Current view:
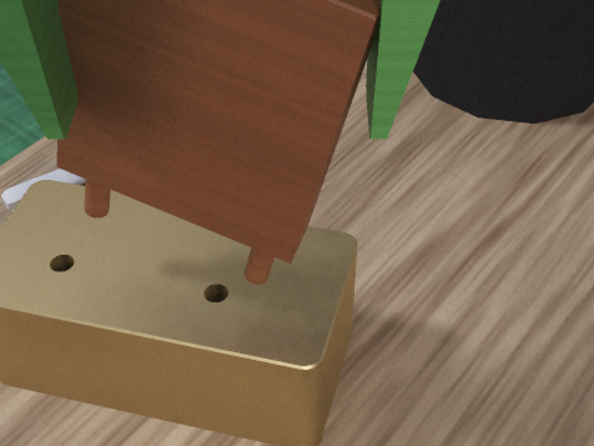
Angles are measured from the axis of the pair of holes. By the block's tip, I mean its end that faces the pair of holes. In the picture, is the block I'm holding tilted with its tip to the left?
Yes

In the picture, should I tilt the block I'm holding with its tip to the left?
No

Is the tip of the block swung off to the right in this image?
No.

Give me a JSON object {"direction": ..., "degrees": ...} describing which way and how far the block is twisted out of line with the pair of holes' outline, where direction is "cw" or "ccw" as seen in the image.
{"direction": "cw", "degrees": 3.5}

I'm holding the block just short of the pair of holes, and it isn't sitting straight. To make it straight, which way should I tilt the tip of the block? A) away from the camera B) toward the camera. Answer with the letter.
B

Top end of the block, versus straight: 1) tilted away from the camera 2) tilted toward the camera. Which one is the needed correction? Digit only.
1

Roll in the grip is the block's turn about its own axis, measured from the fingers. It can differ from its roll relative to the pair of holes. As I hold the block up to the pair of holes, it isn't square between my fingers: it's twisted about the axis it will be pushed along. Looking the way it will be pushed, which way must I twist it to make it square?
Counterclockwise

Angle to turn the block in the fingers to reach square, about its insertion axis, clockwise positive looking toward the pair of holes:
-18.4°

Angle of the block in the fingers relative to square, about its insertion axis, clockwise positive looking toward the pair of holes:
+18.4°

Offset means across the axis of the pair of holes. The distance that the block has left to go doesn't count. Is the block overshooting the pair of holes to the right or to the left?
right

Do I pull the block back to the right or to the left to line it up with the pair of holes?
left

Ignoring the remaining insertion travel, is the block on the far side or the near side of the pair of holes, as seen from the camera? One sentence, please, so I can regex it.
It is on the near side.

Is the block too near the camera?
Yes

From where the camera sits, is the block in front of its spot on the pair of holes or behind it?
in front
